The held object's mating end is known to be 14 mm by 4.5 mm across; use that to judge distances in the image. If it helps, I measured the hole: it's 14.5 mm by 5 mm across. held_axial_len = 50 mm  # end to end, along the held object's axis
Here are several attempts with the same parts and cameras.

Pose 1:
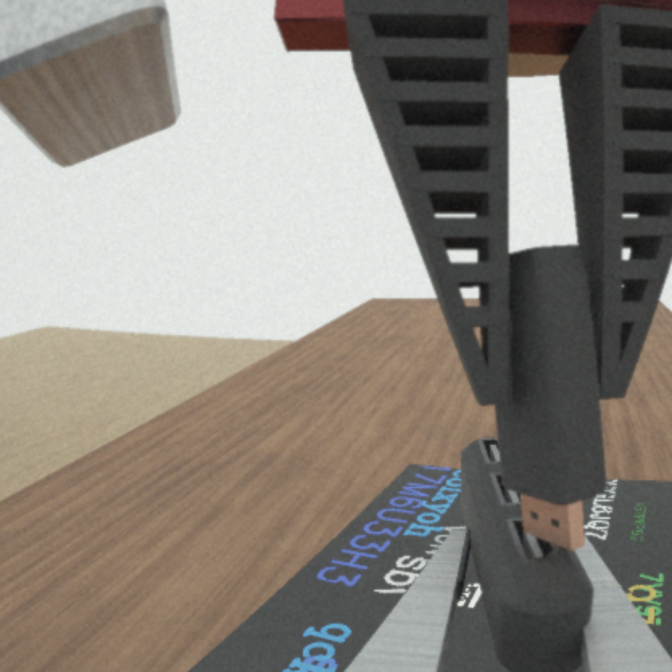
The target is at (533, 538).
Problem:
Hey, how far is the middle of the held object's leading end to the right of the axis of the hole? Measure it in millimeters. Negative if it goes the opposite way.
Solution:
4.2
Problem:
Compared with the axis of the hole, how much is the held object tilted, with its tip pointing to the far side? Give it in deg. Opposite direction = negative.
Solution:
-8
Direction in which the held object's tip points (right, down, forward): [0.10, 0.99, -0.14]

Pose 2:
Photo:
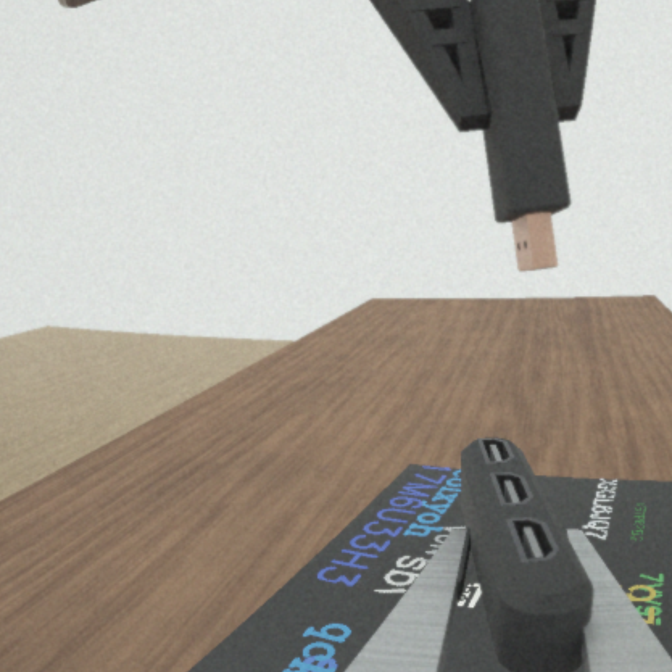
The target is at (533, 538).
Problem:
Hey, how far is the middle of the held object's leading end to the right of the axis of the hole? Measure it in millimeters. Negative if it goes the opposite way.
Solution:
-0.3
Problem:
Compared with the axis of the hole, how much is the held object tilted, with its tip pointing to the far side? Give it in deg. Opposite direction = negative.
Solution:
-5
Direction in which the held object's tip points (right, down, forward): [0.13, 0.99, -0.08]

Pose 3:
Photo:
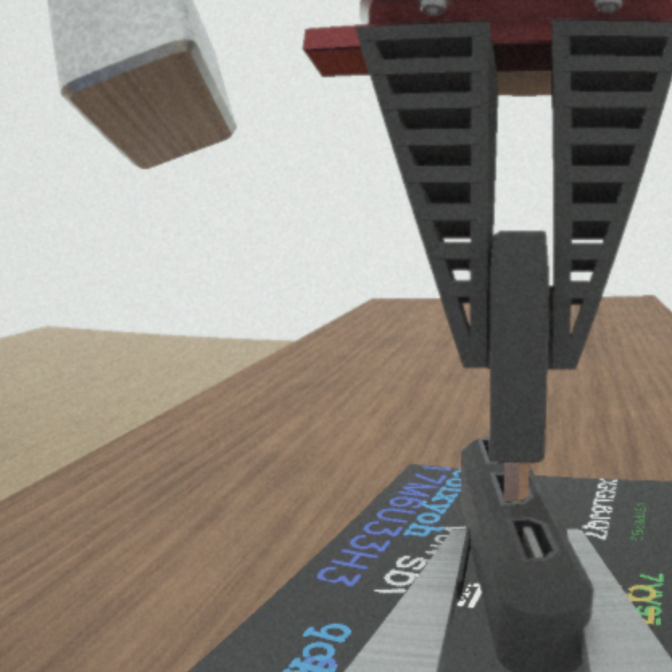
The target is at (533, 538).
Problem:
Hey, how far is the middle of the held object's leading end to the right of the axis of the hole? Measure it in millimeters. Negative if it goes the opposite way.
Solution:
-3.3
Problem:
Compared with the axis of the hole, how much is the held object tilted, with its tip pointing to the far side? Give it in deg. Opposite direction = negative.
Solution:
0
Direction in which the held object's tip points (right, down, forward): [0.00, 1.00, 0.03]

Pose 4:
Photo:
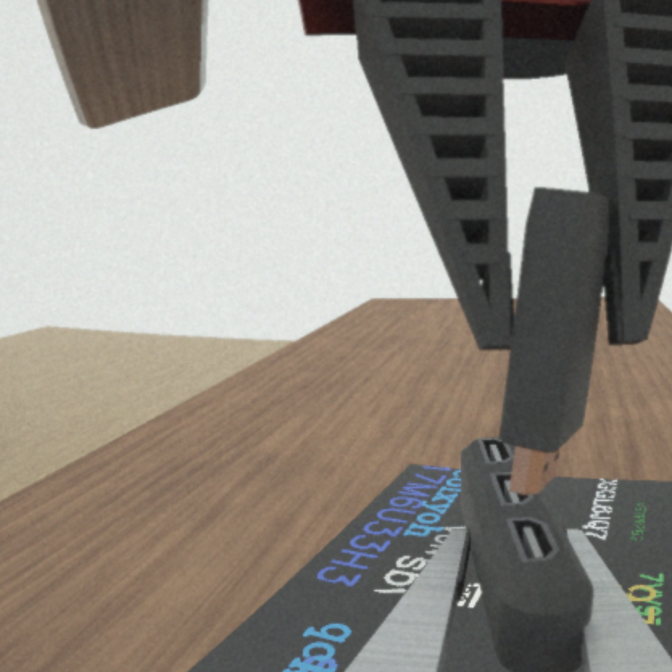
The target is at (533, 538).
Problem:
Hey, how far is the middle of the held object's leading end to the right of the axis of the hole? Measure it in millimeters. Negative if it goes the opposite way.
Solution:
0.0
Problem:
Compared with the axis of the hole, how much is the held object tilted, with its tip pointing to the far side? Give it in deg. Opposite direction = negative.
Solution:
-2
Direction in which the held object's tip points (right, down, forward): [-0.11, 0.99, 0.01]

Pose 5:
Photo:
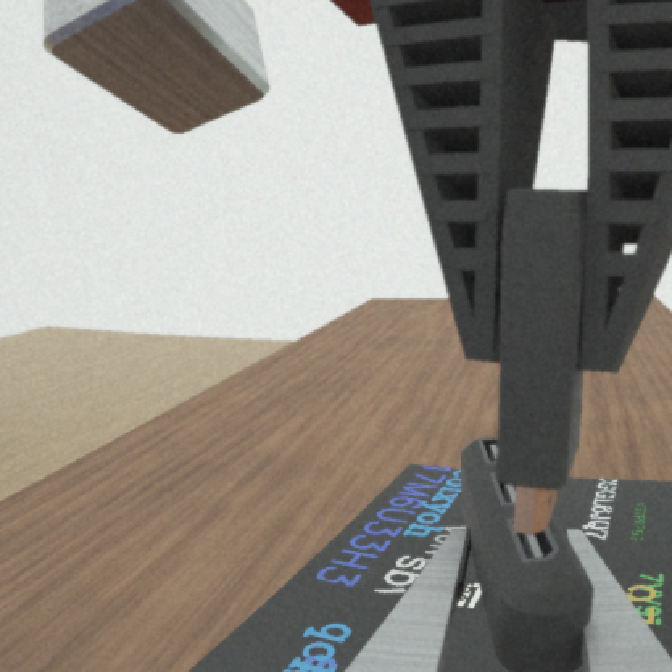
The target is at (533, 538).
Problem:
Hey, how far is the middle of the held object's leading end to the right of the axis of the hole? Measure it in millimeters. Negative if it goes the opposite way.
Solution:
0.5
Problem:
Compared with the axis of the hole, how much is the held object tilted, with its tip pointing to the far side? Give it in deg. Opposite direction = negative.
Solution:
2
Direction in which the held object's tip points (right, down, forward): [-0.01, 1.00, 0.06]

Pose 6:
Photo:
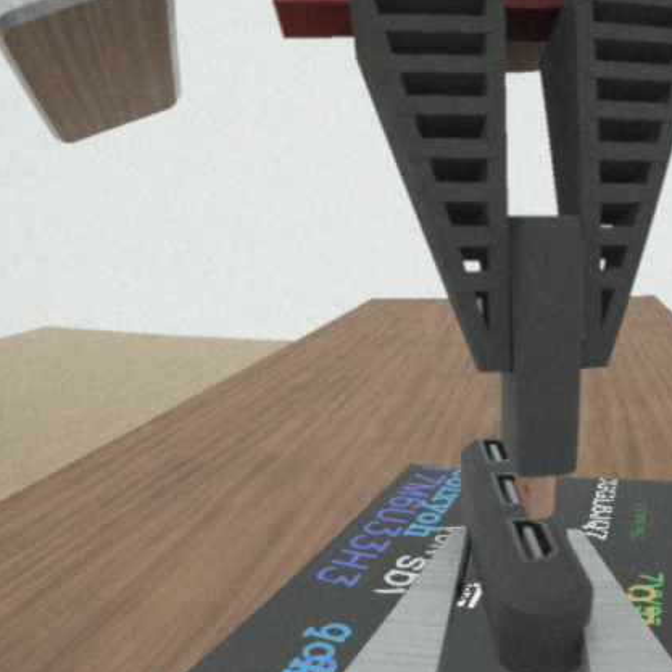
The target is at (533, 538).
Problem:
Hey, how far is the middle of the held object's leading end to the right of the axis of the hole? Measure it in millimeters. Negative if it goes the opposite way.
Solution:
0.0
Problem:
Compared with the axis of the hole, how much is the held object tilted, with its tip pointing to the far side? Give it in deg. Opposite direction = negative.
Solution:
0
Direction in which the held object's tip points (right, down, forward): [0.00, 1.00, 0.03]

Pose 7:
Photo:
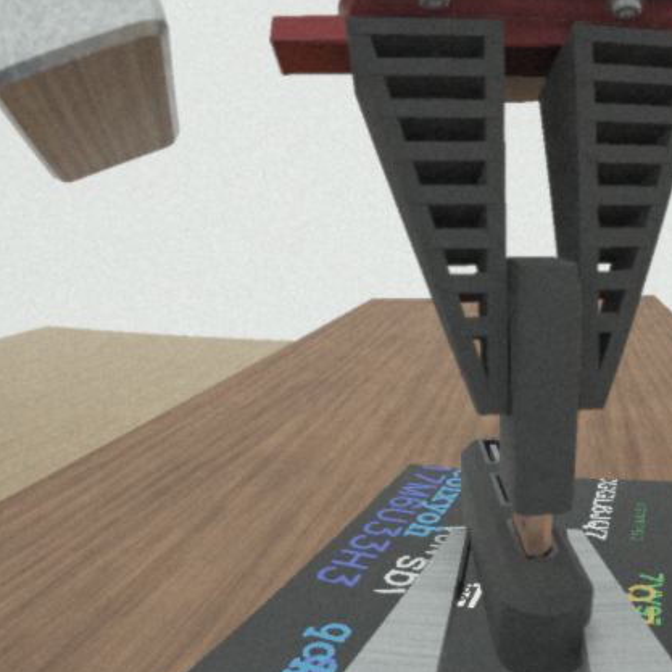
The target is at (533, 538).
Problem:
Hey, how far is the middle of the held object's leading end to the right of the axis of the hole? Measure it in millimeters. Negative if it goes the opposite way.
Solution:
-0.2
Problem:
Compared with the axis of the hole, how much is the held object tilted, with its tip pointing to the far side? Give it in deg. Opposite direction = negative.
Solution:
0
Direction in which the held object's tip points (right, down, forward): [0.00, 1.00, 0.02]

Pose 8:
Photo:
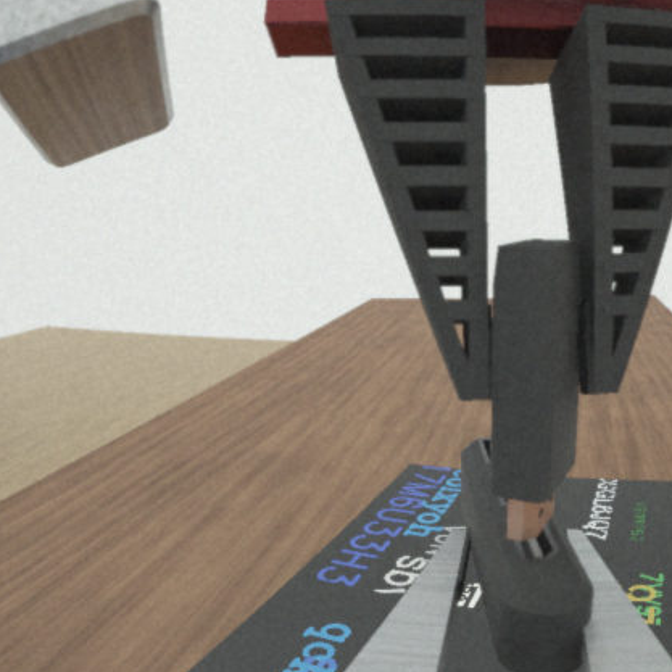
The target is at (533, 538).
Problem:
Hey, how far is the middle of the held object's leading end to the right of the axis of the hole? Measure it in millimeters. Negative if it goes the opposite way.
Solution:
-0.1
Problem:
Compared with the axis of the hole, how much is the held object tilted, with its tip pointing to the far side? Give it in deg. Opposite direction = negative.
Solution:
1
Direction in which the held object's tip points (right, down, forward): [0.00, 1.00, 0.04]
